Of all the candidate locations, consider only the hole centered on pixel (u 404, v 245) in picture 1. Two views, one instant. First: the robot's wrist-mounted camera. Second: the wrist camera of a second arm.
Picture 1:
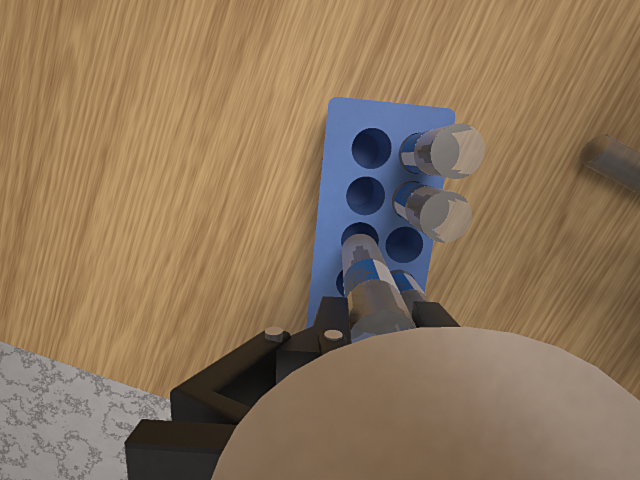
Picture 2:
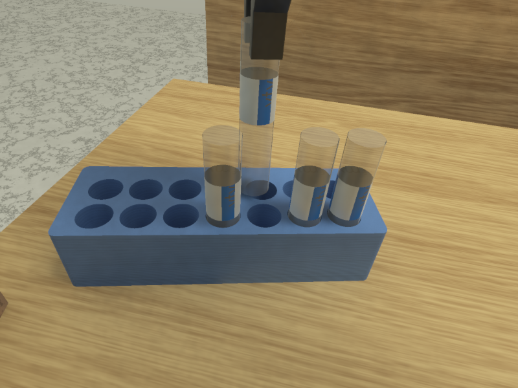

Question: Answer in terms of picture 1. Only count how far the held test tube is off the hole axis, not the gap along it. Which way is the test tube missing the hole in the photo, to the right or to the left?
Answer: It's missing it to the left.
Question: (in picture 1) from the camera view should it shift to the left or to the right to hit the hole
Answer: to the right
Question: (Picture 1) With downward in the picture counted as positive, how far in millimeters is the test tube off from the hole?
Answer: +3.4 mm
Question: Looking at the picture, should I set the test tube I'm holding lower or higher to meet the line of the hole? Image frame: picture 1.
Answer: higher
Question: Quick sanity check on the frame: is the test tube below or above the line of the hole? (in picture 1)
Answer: Below
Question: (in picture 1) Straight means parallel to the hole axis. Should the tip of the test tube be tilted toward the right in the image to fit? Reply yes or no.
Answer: no
